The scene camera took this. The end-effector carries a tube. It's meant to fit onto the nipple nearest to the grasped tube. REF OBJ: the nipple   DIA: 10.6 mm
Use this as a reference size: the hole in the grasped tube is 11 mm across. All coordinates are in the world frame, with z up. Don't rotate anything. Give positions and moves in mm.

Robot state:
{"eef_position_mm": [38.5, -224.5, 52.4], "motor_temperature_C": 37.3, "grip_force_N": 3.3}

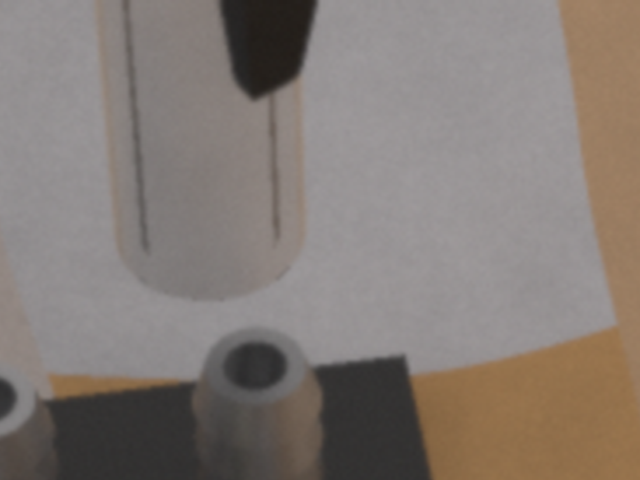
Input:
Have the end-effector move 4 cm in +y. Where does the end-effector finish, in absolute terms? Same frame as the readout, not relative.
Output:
[38.5, -184.5, 52.4]

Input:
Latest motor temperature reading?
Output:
37.3 C

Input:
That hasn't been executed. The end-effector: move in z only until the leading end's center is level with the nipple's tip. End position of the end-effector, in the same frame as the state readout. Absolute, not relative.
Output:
[38.5, -224.5, 42.6]
